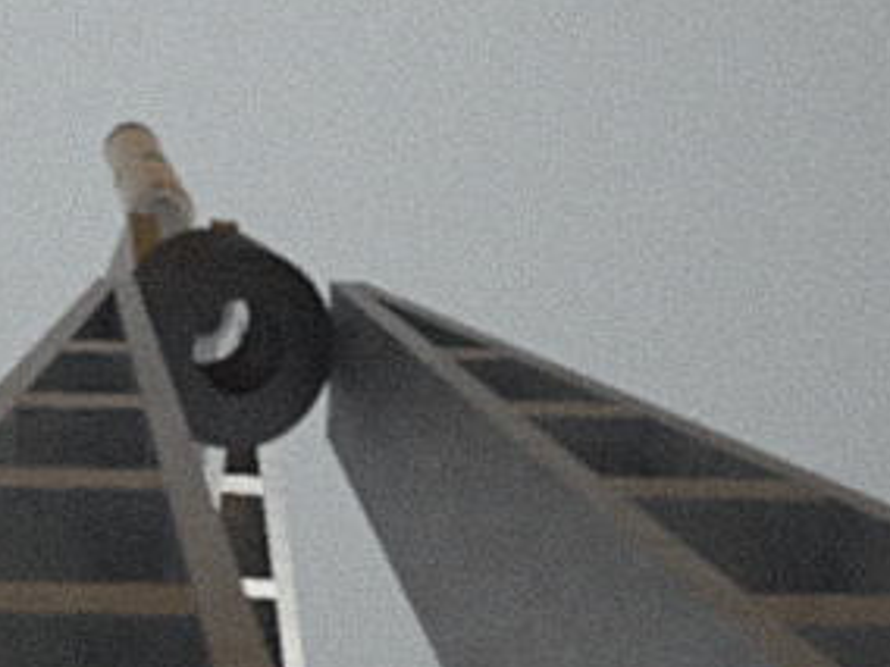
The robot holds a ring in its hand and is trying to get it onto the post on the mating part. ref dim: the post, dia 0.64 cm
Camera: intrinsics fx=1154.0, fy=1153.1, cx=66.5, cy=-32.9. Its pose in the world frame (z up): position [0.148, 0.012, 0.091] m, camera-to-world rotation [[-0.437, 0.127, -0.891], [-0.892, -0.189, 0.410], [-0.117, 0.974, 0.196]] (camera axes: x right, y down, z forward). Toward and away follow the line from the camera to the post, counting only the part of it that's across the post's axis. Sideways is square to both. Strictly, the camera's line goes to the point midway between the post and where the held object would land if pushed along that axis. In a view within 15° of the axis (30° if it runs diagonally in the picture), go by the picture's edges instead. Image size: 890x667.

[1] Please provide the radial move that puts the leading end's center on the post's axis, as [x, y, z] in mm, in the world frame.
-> [0.1, 0.0, 0.4]
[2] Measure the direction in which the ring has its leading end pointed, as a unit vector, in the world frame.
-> [-0.79, 0.56, 0.24]
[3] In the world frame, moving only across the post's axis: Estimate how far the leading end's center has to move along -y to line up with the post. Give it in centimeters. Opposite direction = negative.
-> 0.00
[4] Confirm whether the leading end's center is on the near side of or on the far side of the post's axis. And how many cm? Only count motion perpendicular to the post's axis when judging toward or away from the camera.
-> Near side, 0.04 cm
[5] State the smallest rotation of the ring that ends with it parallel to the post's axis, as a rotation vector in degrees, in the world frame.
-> [1, -3, 9]
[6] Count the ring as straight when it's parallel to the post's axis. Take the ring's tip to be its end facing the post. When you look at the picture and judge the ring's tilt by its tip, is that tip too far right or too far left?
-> The tip is too far left.
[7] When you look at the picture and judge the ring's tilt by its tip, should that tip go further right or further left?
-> The tip should go further right.
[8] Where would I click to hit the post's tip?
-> (203, 316)
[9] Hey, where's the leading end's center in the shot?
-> (206, 318)
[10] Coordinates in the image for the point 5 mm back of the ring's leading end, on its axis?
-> (222, 333)
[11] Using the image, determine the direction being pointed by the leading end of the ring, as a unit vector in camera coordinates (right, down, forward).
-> [-0.19, 0.02, 0.98]
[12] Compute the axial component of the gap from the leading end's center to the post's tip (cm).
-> 0.19 cm
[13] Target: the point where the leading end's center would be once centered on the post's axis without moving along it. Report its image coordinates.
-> (205, 322)
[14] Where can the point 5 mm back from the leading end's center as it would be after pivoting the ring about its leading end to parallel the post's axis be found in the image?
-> (213, 334)
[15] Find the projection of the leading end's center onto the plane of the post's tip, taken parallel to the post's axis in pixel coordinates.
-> (203, 312)
